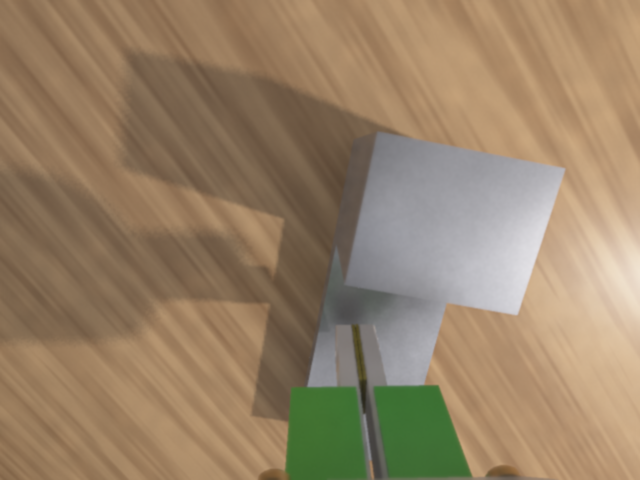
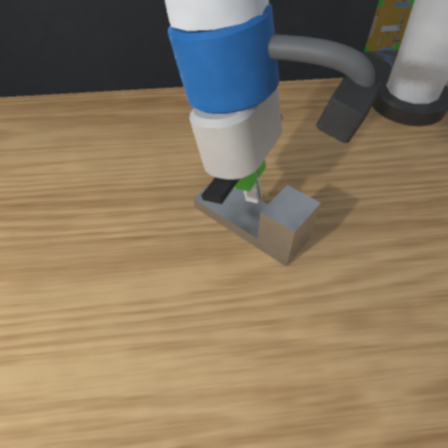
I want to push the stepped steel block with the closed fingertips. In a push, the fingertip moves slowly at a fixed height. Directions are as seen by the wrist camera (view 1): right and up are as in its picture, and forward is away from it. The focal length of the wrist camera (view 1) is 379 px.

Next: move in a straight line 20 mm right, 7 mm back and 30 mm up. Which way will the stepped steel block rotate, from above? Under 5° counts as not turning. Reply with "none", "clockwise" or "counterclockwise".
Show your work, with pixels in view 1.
The push goes from (354, 340) to (430, 237).
In view 1, it goes mostly up.
The center of mass is at (396, 273). Projected to the push's height, it's at (401, 280).
The push's line passes through the center of mass.
Pushing up, through the center of mass, slides it with almost no turn.
Answer: none

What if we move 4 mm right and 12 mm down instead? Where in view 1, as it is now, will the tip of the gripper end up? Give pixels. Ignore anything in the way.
(368, 381)

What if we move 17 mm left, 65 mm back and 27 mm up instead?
(263, 256)

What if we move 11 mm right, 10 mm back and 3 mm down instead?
(398, 363)

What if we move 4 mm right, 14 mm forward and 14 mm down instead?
(362, 372)
